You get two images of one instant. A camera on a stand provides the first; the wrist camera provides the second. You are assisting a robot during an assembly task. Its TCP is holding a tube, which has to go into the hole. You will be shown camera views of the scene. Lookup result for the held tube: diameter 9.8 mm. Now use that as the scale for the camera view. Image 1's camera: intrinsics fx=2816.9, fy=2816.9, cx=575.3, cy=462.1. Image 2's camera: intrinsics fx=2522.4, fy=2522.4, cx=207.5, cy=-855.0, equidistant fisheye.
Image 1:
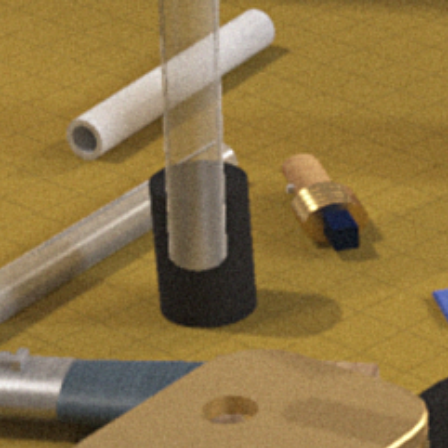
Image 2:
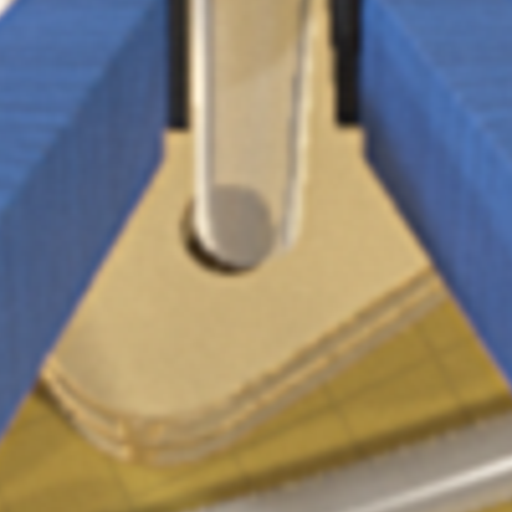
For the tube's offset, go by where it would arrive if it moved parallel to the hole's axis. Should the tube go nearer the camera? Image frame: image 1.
Yes
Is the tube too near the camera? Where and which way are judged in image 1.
No
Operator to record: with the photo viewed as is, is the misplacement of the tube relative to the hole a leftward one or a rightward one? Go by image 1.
Leftward
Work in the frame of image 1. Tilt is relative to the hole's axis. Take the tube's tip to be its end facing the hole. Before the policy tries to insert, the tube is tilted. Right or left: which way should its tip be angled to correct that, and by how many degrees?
Right, 2 degrees
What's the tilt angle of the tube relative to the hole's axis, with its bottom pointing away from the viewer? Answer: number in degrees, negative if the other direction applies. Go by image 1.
9
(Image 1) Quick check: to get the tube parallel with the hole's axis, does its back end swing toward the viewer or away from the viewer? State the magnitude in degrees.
away, 9°
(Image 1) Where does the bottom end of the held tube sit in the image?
(197, 254)
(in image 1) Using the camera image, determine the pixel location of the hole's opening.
(229, 409)
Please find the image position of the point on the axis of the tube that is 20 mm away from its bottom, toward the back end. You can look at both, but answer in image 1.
(194, 157)
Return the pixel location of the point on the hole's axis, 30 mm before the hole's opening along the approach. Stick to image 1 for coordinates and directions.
(216, 258)
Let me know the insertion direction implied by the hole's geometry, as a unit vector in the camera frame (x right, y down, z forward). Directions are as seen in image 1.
[0.01, 0.86, 0.51]
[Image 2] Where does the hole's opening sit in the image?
(228, 229)
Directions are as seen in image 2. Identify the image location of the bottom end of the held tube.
(248, 219)
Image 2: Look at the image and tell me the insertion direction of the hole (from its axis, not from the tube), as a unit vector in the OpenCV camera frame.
[0.00, 0.63, 0.77]
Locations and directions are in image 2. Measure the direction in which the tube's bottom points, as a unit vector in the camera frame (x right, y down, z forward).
[0.00, 0.75, 0.67]
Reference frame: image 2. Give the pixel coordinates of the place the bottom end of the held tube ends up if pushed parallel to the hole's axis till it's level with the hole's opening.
(244, 286)
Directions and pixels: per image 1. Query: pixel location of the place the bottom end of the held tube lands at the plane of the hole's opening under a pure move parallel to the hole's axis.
(210, 395)
